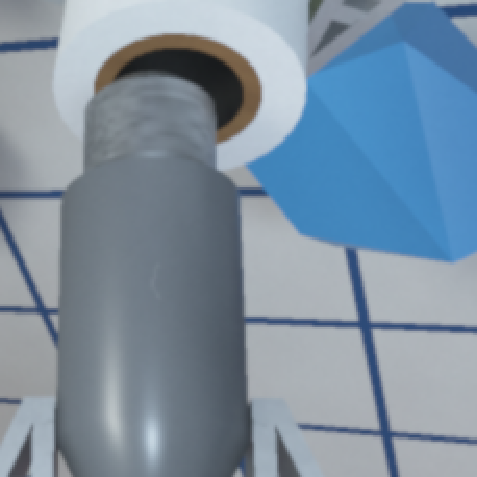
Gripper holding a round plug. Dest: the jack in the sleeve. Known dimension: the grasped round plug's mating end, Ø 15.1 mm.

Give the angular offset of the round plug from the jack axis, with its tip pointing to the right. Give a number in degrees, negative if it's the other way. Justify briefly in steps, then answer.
Tip at (148, 97)
30 mm back along its center line: (150, 334)
If it were straight, that would be at (123, 312)
The difference has a component of 29.5 px to the right
At about 9.48 px/mm, that's 29.5 / 9.48 = 3.1 mm
Its tail end leans asin(3.1 / 30) = 6° that way, so its tip points to the left
=> -6
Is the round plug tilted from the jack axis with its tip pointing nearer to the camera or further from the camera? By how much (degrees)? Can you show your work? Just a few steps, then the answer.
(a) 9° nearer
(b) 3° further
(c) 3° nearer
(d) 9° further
If it were straight, the round plug would be seen about 47° from end-on
It's seen about 56° from end-on
Its tail end leans 56 - 47 = 9° further from the camera, so its tip points nearer to the camera
=> a
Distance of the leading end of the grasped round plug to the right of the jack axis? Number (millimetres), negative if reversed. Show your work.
Tip at (148, 97), jack at (176, 95)
Gap along the axis ≈ 1.1 mm
Pushed straight in, it lands at (149, 90)
Its miss has a component of 27.5 px to the left
Scale that way ≈ 8.59 px/mm
Offset = 27.5 / 8.59 = 3.2 mm
=> -3.2
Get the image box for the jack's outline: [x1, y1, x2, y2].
[111, 47, 244, 139]
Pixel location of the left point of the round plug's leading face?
(103, 97)
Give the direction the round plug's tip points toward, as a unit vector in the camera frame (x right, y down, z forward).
[0.04, -0.93, 0.36]
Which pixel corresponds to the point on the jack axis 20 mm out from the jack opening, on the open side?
(162, 232)
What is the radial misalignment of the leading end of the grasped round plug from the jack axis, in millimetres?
3.2 mm
